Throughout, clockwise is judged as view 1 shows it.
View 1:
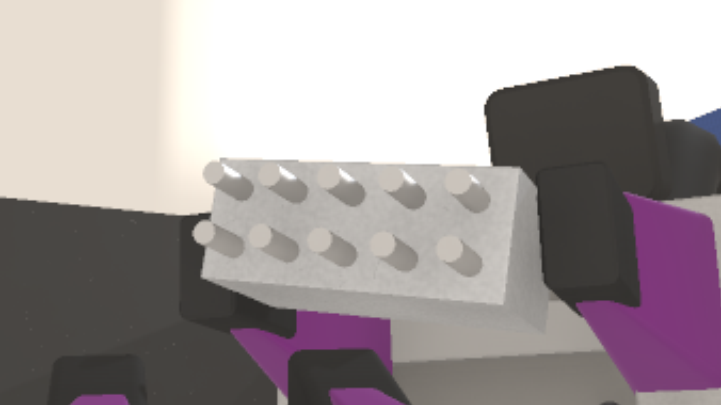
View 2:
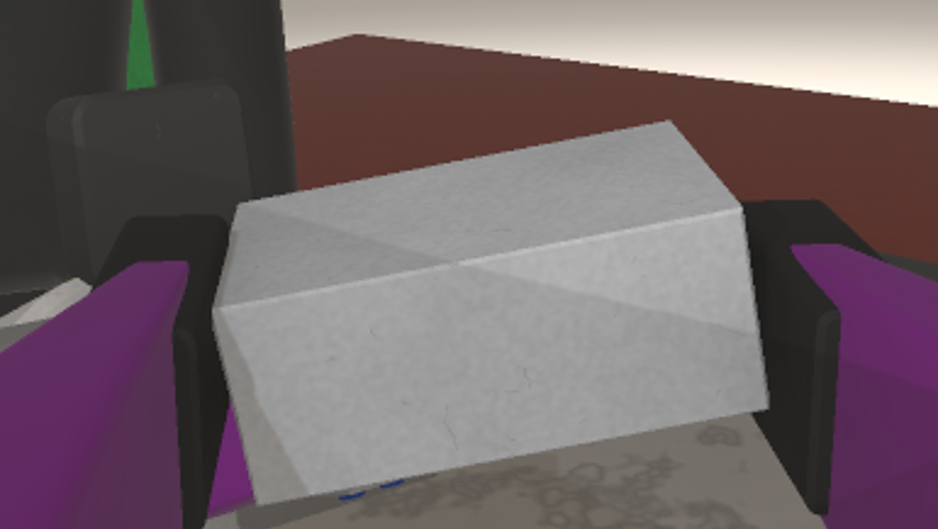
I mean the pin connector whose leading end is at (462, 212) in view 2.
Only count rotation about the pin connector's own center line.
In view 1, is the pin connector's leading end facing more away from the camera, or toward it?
toward

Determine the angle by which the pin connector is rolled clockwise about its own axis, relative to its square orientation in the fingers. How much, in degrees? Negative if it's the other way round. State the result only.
10
